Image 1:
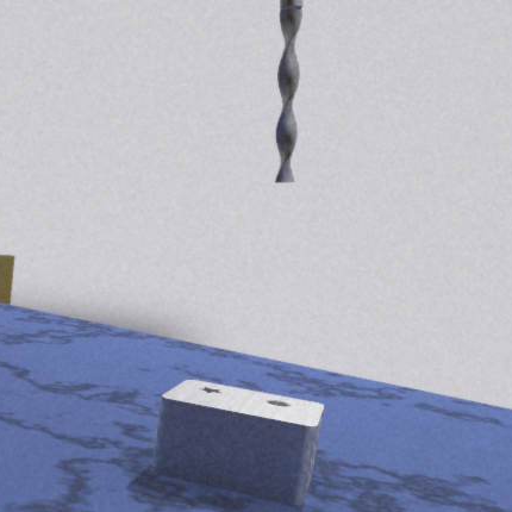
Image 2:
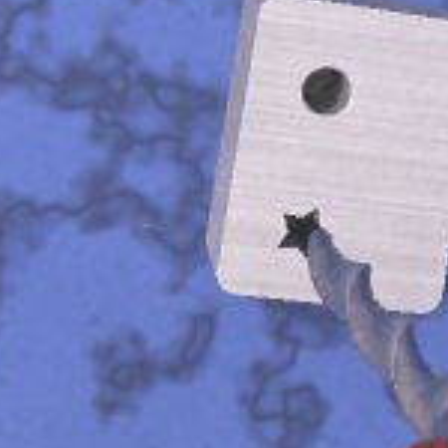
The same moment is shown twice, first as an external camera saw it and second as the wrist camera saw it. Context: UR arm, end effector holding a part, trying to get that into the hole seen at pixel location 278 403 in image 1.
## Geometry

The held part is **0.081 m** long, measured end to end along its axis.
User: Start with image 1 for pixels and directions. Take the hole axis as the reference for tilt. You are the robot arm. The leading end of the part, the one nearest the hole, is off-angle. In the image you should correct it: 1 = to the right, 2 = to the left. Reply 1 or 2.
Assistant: 2
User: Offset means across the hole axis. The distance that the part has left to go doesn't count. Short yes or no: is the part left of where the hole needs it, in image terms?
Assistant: Yes
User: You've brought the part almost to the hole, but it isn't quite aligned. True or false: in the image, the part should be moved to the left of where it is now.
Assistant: False
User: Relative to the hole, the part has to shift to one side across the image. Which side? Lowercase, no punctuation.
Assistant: right
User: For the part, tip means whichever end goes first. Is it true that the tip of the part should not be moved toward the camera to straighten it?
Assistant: No
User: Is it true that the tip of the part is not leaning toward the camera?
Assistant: Yes
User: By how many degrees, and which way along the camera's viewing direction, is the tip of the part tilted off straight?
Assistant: 8° away from the camera
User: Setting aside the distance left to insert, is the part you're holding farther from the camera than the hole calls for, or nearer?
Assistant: Farther
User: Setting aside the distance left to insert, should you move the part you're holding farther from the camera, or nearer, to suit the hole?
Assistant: Nearer
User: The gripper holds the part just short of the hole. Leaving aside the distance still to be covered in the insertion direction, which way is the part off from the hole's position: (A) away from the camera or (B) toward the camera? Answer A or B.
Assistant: A
